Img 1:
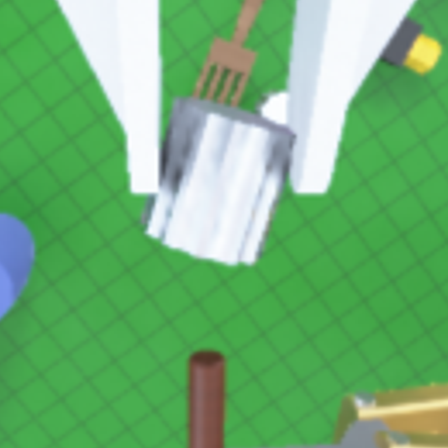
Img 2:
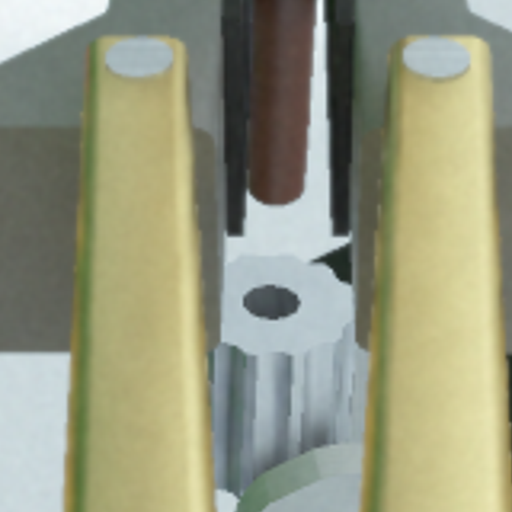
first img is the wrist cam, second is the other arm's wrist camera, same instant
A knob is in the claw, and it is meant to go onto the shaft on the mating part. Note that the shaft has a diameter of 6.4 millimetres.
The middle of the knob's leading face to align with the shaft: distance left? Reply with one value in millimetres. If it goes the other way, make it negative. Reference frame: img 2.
0.2
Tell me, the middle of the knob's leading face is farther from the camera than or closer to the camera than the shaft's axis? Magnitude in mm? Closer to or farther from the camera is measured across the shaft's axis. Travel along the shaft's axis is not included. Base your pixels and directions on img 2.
1.5 mm farther
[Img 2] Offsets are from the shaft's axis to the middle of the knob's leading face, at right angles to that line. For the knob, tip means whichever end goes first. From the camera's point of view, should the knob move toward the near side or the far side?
Toward the near side.
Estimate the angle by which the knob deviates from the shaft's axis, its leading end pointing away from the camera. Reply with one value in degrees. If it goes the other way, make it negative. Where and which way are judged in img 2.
16
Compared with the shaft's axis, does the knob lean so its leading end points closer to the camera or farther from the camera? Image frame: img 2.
farther
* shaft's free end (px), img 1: [207, 356]
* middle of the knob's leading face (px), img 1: [200, 239]
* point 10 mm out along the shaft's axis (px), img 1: [208, 302]
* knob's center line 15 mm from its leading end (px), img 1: [227, 150]
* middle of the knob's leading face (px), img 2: [271, 302]
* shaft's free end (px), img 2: [275, 186]
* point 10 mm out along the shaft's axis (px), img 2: [272, 248]
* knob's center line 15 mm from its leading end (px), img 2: [266, 407]
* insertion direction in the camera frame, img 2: [0.04, -0.76, -0.65]
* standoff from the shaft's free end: 21.3 mm
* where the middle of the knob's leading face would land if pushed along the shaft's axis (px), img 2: [277, 176]
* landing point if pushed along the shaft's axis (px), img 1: [199, 358]
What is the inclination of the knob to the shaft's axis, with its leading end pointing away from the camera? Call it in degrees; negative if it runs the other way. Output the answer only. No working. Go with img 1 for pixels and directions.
-5
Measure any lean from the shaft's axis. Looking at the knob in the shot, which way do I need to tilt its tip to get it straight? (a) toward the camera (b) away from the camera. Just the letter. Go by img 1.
b
